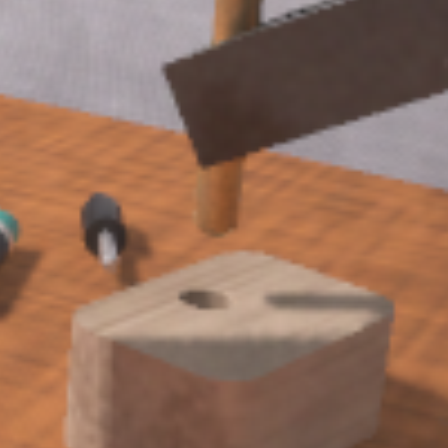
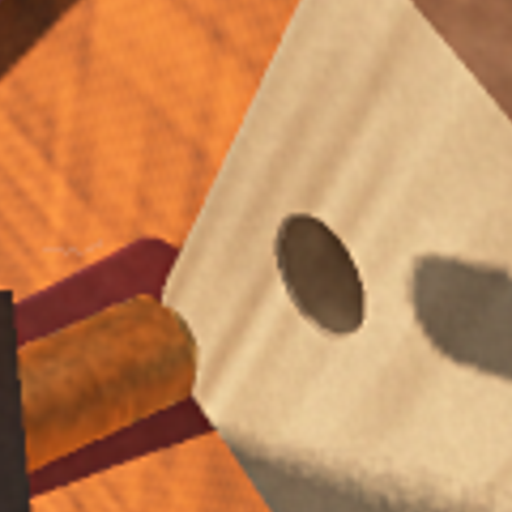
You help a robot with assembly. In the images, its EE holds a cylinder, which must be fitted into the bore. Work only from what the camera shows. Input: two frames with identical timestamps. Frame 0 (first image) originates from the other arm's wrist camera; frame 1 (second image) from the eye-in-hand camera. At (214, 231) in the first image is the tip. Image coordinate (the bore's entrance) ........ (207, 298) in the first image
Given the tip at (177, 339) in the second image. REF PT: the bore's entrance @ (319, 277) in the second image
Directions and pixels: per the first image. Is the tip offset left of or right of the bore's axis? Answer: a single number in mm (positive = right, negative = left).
0
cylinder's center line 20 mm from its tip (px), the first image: (225, 129)
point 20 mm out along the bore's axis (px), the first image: (217, 198)
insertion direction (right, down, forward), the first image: [-0.09, 0.92, 0.38]
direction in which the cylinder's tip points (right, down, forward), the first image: [-0.10, 0.92, 0.39]
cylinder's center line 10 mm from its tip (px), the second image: (67, 389)
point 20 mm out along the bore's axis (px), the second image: (106, 370)
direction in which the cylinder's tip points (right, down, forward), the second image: [0.87, -0.34, 0.35]
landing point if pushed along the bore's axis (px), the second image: (319, 277)
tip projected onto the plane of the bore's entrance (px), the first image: (207, 298)
